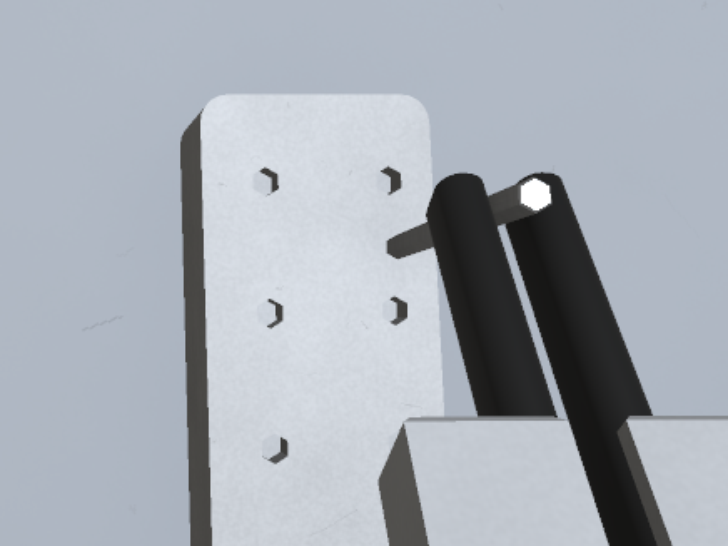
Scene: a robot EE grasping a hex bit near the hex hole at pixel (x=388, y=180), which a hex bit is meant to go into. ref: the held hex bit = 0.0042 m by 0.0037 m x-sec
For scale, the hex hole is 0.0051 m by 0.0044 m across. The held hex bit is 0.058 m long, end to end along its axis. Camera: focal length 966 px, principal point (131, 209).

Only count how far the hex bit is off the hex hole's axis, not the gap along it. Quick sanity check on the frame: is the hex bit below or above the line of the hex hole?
Below
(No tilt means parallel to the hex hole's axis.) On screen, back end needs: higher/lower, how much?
Lower, 4°
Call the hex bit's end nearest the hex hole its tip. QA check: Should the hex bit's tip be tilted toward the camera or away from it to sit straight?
The tip should be tilted 5° toward the camera.
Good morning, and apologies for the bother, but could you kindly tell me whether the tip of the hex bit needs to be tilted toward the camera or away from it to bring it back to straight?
Toward
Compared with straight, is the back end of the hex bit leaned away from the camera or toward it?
Toward the camera
